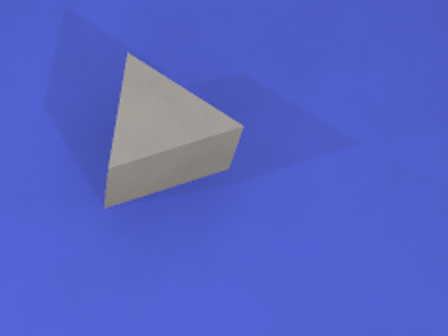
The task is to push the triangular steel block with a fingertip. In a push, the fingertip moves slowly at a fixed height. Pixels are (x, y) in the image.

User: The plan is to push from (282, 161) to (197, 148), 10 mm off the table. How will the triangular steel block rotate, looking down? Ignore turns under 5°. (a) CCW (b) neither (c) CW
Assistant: b
